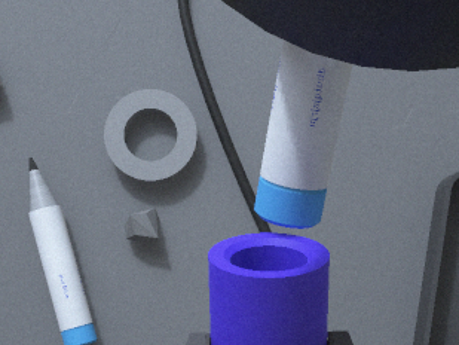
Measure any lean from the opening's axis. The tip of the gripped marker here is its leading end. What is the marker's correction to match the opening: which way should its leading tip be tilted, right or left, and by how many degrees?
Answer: Right, 10 degrees
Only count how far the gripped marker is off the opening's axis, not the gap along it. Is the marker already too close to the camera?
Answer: No
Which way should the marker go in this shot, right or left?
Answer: It should go left.
